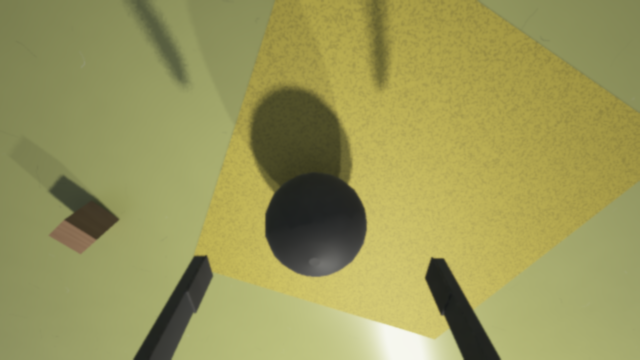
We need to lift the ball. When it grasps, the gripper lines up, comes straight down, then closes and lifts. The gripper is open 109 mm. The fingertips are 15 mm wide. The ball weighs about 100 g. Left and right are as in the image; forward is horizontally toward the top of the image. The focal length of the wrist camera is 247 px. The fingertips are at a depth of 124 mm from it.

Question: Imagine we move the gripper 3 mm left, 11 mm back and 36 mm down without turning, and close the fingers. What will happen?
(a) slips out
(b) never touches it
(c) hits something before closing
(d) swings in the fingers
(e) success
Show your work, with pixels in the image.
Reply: Open fingertips: (231, 232) and (398, 234)
Their height above the table: 43 mm
Way in: clear.
The fingers overlap it by 25 mm from their tips.
Width at the pads: 65 mm
Once gripped, the pads press on it about 10° from head-on.
Weight: about 100 g
Center of mass: (315, 222), 2 mm horizontally from the middle of where it's gripped
The pads can hold that.
Answer: e

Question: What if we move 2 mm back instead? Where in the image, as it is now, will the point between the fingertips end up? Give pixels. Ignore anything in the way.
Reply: (319, 269)

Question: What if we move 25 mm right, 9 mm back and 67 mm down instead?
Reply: (353, 204)

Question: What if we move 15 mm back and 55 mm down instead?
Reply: (319, 220)

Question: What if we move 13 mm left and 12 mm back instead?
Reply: (295, 281)
